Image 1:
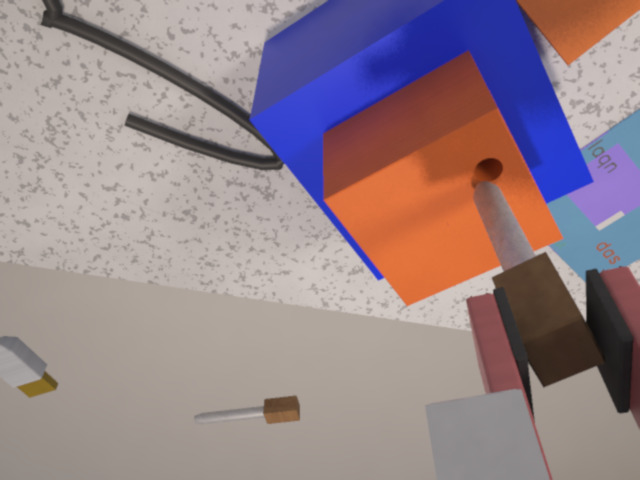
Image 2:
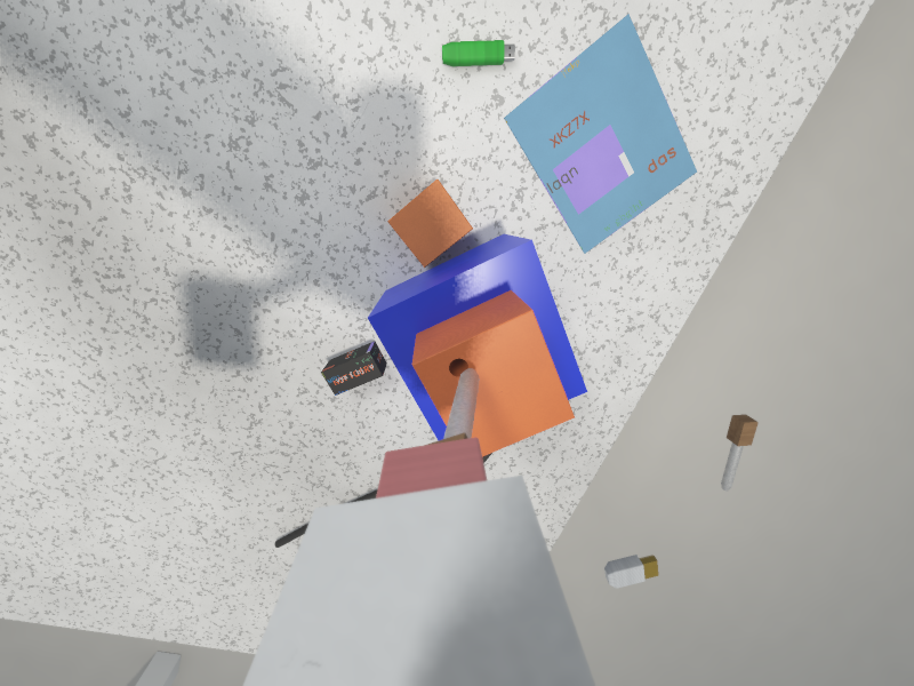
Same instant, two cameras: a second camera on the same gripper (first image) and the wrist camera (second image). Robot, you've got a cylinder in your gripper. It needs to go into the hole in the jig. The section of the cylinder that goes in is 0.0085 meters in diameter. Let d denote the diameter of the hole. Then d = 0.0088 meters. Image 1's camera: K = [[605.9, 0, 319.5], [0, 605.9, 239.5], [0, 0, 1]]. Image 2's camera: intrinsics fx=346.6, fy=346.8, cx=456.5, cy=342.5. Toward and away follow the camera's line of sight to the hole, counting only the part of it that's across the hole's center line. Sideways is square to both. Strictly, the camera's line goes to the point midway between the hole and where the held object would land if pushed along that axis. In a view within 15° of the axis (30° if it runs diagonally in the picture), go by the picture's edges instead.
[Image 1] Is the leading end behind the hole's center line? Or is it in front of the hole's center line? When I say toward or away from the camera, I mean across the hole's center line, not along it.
Behind
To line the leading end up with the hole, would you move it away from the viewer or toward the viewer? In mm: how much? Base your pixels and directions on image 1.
4.2 mm toward
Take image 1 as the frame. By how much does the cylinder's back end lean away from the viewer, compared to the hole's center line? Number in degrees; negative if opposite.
-11
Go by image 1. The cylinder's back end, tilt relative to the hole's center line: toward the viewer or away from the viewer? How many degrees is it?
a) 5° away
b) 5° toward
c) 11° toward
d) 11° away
c
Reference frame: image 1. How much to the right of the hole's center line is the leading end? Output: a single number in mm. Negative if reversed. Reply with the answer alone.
-3.3
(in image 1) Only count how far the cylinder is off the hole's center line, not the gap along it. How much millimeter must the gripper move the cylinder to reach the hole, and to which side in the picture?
3.3 mm to the right
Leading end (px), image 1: (484, 189)
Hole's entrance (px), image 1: (488, 170)
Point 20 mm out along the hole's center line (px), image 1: (503, 208)
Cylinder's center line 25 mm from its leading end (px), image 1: (501, 225)
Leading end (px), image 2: (470, 373)
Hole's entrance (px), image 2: (458, 367)
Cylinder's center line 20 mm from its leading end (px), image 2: (466, 396)
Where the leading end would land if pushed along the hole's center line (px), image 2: (470, 371)
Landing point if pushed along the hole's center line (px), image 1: (482, 184)
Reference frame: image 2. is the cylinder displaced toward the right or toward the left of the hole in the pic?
toward the right
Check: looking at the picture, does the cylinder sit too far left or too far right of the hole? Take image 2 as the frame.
Too far right
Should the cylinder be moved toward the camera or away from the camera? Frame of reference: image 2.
toward the camera
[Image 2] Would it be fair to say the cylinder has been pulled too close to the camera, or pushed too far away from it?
pushed
